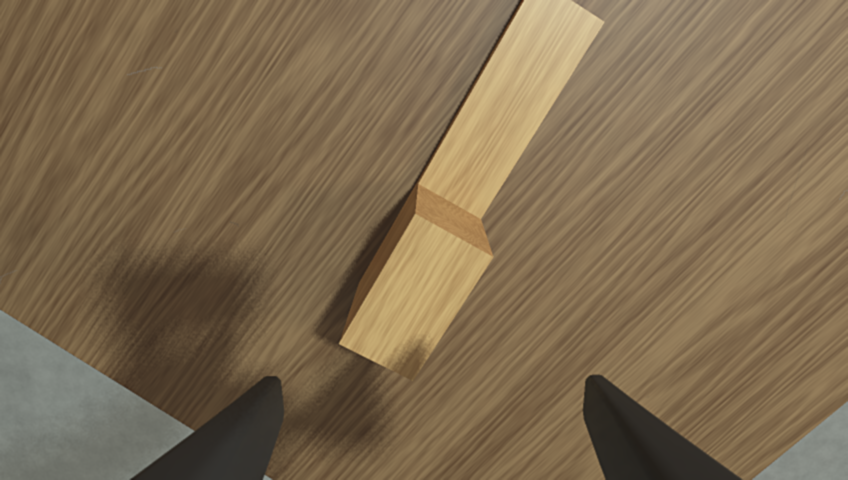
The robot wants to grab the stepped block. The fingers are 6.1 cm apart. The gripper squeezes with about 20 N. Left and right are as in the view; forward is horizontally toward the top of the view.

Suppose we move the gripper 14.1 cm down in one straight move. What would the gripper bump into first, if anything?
Nothing

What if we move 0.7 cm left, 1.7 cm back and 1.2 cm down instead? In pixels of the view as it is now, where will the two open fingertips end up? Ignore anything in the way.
[270, 428] and [531, 427]

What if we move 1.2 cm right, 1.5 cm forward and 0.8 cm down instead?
[345, 312] and [639, 311]

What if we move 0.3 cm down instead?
[286, 387] and [579, 386]

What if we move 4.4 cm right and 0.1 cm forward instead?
[497, 395] and [802, 394]
